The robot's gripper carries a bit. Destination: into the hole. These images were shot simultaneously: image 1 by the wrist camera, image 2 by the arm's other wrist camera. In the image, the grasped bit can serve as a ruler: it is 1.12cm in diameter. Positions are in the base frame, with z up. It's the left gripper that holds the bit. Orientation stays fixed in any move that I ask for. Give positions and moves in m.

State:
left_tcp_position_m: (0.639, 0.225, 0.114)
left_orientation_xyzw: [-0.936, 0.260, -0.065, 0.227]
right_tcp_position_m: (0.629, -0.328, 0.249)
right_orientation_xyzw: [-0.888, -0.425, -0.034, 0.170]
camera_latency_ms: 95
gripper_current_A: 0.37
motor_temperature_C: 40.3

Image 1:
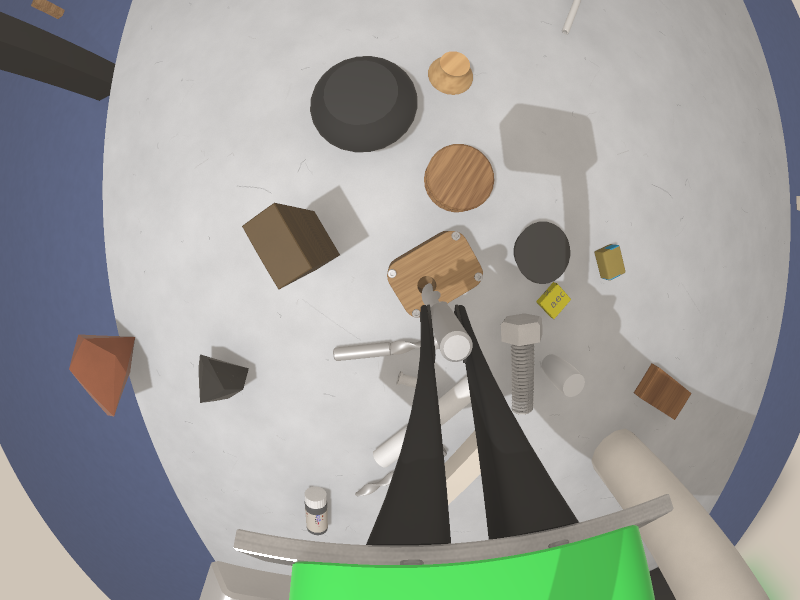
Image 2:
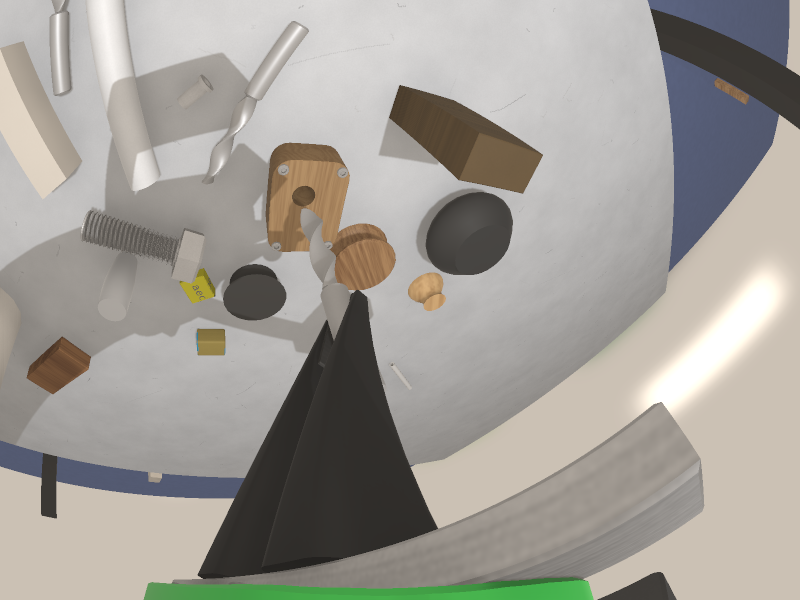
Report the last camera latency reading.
95 ms
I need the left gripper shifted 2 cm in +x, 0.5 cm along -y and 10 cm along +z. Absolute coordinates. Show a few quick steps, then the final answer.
Now at (0.639, 0.225, 0.114)
Move by (0.020, -0.005, 0.100)
x: 0.639 + 0.020 = 0.659
y: 0.225 - 0.005 = 0.220
z: 0.114 + 0.100 = 0.214
Final answer: (0.659, 0.220, 0.214)
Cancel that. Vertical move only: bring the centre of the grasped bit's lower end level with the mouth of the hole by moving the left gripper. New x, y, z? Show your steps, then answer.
Now at (0.639, 0.225, 0.114)
Move by (0.000, 0.000, -0.022)
x: 0.639 + 0.000 = 0.639
y: 0.225 + 0.000 = 0.225
z: 0.114 - 0.022 = 0.092
Final answer: (0.639, 0.225, 0.092)
